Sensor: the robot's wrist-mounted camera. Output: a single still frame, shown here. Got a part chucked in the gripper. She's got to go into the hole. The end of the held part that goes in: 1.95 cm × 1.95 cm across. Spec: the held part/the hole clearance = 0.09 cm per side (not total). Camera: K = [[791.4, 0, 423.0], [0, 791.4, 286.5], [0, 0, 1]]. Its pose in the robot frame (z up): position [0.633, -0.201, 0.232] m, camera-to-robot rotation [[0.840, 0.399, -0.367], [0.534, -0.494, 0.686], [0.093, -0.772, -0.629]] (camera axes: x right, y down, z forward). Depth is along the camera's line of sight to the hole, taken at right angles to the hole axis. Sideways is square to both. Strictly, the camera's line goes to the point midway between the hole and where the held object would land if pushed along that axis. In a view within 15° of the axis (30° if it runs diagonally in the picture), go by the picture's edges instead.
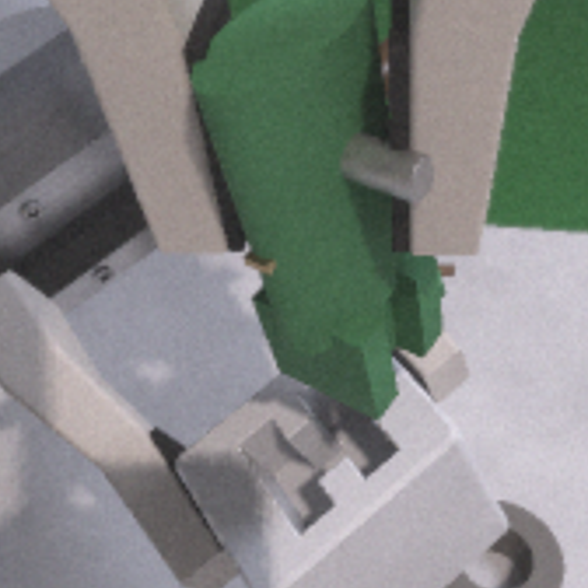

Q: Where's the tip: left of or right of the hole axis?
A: Right
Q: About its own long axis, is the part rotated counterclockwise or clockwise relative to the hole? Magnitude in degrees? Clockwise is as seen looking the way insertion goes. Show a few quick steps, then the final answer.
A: Across its tip, its midline runs from (317, 333) to (410, 376)
Matched to the hole, that would run from (332, 320) to (395, 391)
So it's rolled about 22° counterclockwise
Final answer: 22° counterclockwise
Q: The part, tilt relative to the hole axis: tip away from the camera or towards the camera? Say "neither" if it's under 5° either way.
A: neither
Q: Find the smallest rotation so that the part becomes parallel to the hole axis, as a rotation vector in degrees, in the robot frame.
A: [12, -4, 0]
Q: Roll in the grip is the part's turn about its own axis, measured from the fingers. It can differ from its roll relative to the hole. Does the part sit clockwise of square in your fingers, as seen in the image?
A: Yes
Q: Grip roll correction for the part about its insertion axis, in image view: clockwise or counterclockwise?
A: counterclockwise
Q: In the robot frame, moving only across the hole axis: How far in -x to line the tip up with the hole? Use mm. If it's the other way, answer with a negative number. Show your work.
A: Move right ≈ -15.8 mm, along [0.33, 0.83, 0.44]
Move away from the camera ≈ -0.3 mm, along [-0.94, 0.35, 0.05]
x: -15.8 × 0.33 + -0.3 × -0.94 = -4.9 mm
Final answer: +4.9
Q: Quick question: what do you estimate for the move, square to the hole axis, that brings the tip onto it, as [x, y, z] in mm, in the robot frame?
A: [-5.0, -13.3, -7.0]
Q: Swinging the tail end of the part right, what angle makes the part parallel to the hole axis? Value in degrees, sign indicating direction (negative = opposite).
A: -12
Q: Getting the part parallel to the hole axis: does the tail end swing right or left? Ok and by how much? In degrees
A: 12° left
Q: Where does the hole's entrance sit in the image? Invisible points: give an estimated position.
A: (315, 446)
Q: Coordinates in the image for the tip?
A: (362, 354)
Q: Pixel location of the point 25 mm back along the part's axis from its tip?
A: (338, 249)
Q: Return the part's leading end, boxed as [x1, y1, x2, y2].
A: [291, 297, 433, 419]
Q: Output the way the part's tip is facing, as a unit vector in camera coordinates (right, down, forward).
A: [0.08, 0.65, 0.76]
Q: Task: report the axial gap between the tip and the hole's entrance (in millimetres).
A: 12.8
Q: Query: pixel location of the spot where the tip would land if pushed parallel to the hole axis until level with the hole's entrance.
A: (384, 387)
